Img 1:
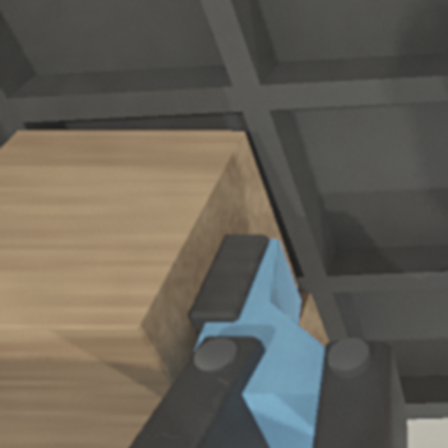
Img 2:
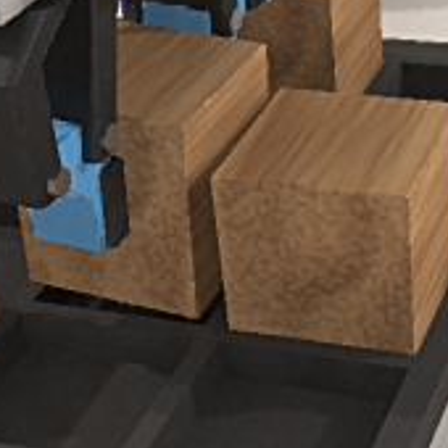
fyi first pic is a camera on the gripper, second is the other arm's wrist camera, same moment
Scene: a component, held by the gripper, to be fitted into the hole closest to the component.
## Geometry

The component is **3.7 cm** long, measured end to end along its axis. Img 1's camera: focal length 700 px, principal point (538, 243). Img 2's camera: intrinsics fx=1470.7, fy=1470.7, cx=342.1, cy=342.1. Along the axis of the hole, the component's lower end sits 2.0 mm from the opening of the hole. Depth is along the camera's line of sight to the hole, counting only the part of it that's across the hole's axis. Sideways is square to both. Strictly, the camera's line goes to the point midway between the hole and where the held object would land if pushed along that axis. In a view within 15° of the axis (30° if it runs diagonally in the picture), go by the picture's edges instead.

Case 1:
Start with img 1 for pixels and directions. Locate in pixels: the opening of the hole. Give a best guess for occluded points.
(175, 206)

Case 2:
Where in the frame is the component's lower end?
(172, 214)

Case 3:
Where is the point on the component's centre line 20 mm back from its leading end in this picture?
(119, 307)

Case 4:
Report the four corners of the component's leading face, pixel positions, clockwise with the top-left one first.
(19, 129), (244, 129), (298, 284), (113, 284)

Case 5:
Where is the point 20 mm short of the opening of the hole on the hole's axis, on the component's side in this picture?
(120, 291)

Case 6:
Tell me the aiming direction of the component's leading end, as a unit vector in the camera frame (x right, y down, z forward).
[0.00, -0.69, 0.72]

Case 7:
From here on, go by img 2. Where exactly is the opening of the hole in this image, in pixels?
(155, 262)

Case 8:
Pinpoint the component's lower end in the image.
(155, 252)

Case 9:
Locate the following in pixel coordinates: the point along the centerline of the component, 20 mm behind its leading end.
(146, 158)

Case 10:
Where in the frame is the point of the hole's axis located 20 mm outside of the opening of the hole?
(140, 167)

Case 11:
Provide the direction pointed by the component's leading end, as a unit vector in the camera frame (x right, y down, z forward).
[0.01, 0.80, 0.60]

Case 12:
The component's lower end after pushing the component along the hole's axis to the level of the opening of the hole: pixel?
(156, 262)

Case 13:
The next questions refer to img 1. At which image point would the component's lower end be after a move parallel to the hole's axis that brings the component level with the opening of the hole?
(177, 207)

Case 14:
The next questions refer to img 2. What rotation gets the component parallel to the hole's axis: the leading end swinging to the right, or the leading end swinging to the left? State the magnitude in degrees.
3° right

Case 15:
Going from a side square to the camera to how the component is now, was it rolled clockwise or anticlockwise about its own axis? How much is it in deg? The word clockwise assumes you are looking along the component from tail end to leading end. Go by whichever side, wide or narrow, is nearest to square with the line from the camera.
30° clockwise

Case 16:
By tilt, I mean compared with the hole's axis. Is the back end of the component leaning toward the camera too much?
Yes

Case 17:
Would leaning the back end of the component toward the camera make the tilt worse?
Yes

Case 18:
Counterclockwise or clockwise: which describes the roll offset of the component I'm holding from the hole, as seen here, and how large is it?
Clockwise, 3°.

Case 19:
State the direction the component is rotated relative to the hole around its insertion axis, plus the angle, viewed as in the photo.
clockwise, 3°

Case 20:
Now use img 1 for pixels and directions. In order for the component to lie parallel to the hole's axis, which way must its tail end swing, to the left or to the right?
left

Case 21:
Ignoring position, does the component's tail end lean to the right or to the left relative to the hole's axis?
right
